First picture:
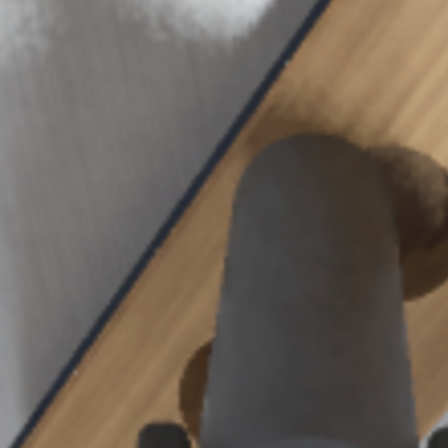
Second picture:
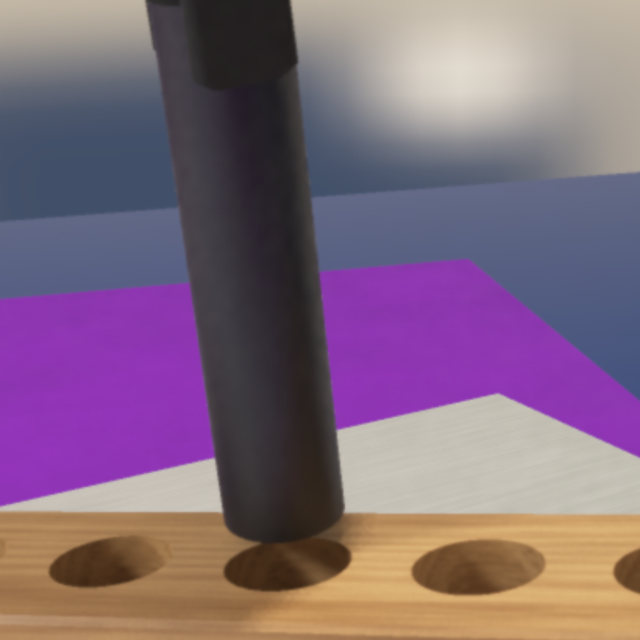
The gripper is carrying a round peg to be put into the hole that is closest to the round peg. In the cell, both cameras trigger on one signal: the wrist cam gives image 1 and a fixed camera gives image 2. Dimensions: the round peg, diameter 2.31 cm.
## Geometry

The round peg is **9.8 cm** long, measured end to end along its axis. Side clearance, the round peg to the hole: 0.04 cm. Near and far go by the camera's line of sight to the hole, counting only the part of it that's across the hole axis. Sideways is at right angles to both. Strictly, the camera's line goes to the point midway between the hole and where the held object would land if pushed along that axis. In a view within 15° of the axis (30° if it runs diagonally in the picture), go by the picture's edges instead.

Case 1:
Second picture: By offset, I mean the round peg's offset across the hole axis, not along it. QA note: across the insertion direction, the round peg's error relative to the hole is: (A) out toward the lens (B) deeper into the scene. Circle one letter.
B

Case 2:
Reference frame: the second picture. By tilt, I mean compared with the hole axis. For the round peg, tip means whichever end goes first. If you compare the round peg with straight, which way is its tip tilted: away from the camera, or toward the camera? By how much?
Away from the camera, 8 degrees

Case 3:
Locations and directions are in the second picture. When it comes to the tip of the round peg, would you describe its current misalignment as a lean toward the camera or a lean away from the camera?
Away

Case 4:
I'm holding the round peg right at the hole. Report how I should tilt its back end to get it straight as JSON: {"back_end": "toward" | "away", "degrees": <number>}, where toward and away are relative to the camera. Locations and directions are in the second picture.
{"back_end": "away", "degrees": 8}

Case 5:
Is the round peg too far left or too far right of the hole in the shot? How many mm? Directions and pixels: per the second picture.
Right, 0.6 mm

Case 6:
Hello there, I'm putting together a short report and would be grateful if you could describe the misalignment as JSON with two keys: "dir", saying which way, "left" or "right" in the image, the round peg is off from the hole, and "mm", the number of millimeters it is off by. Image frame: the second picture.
{"dir": "right", "mm": 0.6}

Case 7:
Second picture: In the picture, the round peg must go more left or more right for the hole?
More left
